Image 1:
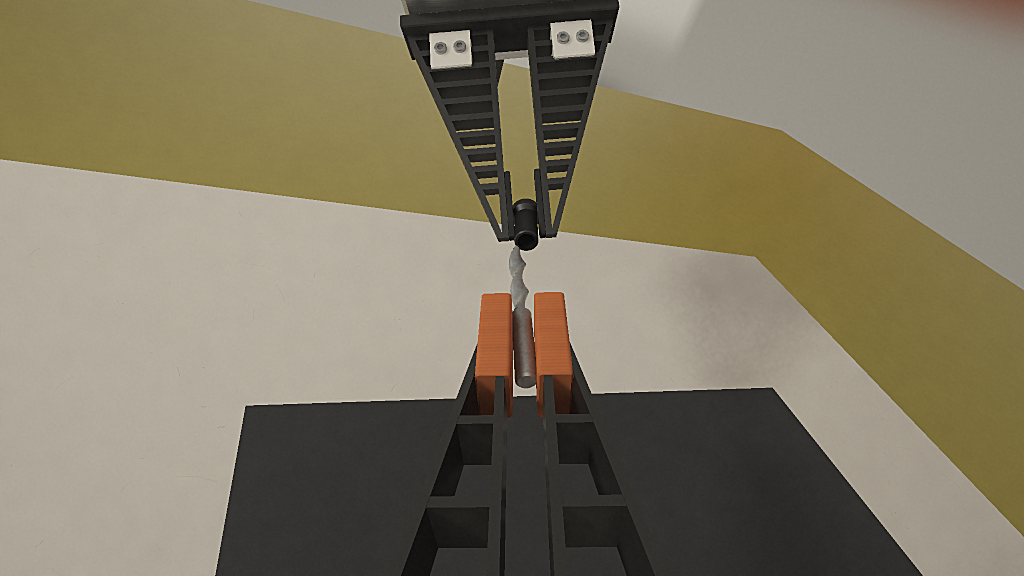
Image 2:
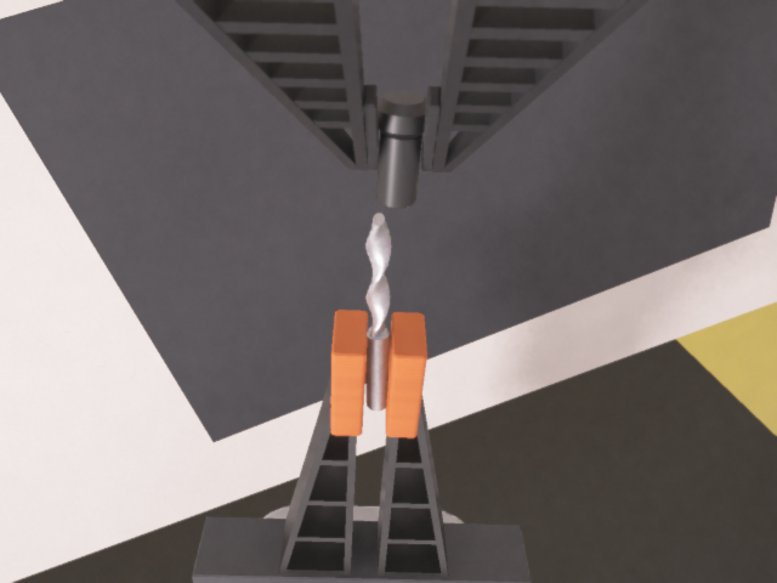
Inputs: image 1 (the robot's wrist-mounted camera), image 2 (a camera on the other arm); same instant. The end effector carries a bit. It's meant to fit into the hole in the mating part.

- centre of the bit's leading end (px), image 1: (516, 252)
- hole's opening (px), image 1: (526, 241)
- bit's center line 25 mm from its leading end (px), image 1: (519, 295)
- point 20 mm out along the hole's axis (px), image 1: (527, 273)
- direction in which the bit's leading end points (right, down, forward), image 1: [-0.04, -0.61, 0.79]
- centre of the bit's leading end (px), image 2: (378, 219)
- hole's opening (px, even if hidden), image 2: (396, 199)
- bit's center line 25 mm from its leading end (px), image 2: (377, 303)
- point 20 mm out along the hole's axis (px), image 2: (390, 270)
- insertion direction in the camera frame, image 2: [0.06, -0.80, -0.60]
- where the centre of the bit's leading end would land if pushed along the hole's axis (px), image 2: (380, 196)
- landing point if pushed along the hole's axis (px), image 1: (516, 243)
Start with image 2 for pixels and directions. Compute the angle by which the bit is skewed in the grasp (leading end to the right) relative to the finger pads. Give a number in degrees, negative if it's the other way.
-3
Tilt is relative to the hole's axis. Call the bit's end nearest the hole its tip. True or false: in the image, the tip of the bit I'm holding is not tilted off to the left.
False
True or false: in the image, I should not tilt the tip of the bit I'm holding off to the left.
True
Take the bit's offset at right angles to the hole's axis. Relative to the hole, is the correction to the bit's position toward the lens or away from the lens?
Toward the lens
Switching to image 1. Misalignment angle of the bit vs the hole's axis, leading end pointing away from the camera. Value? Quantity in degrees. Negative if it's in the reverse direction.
1
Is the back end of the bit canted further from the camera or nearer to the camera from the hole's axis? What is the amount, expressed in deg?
1 deg nearer
